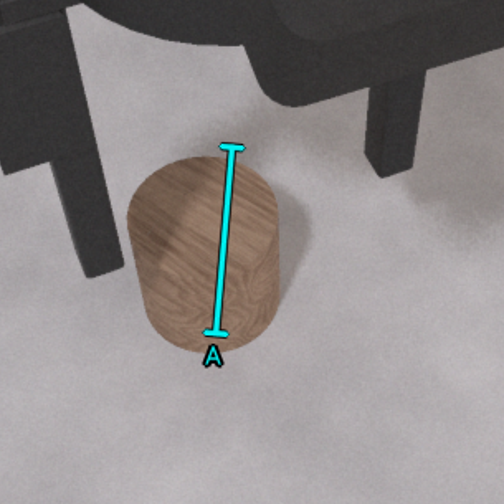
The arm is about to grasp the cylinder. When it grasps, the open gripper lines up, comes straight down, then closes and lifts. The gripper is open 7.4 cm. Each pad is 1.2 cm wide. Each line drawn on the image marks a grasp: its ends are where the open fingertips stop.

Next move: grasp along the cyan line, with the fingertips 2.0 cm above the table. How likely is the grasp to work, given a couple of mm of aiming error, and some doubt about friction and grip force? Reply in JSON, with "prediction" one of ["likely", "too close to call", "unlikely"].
{"prediction": "likely"}
